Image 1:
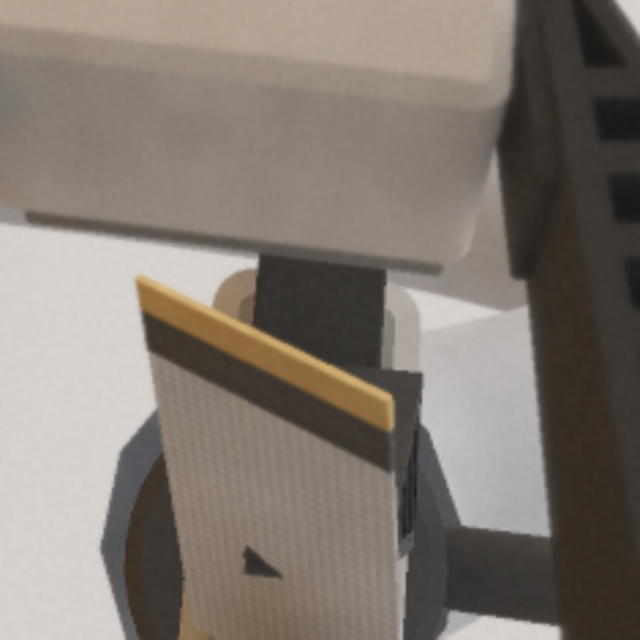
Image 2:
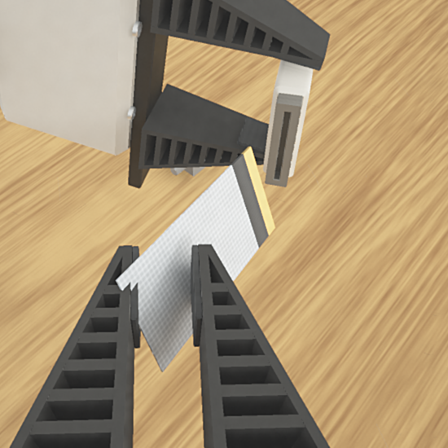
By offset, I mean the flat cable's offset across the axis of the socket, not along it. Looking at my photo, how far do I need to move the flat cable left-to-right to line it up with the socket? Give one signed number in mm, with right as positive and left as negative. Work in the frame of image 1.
-2 mm
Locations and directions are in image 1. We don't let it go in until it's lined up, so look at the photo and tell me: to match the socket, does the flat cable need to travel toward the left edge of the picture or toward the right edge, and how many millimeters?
Toward the left edge, 2 mm
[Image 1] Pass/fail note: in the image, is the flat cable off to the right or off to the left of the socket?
Off to the right
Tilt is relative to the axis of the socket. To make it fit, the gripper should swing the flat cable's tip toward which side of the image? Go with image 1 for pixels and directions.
Right
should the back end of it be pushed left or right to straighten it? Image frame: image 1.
left
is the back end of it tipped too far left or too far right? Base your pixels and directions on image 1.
right
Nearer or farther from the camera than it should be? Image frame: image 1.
nearer
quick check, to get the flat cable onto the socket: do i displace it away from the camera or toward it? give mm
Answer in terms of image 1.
away from the camera, 3 mm
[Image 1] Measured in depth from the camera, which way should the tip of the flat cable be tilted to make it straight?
Toward the camera
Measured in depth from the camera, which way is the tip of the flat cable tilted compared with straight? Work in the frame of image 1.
Away from the camera
